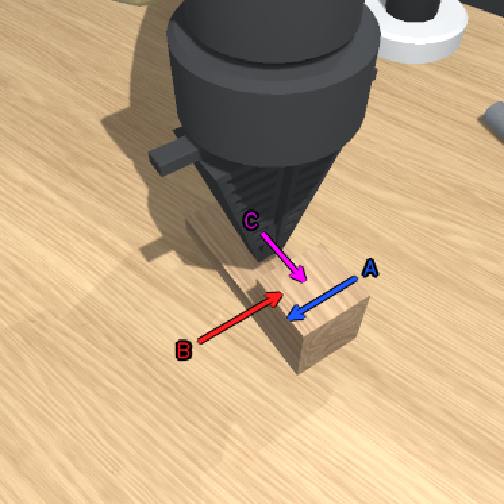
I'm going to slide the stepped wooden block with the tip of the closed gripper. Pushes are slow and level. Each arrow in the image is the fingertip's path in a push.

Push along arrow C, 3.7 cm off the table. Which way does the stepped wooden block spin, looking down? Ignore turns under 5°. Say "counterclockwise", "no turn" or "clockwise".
no turn
